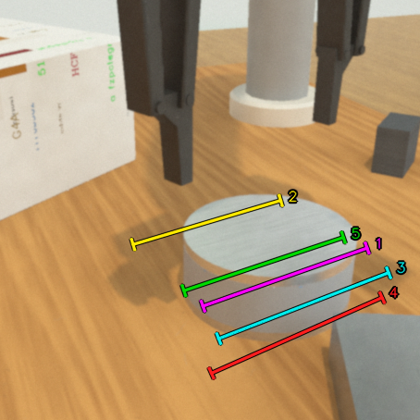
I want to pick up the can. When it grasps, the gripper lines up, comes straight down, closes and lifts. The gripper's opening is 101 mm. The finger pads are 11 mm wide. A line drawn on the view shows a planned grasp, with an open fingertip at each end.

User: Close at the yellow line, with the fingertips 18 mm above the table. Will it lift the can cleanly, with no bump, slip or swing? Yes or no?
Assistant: No
